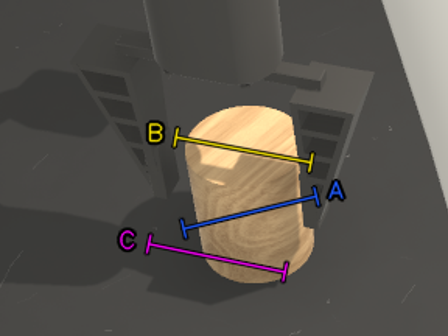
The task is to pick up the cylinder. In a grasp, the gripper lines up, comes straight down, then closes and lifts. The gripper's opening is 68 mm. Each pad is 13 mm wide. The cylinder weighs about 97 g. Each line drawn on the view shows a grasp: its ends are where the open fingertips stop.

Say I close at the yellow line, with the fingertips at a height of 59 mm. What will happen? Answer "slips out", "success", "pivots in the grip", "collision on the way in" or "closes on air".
success
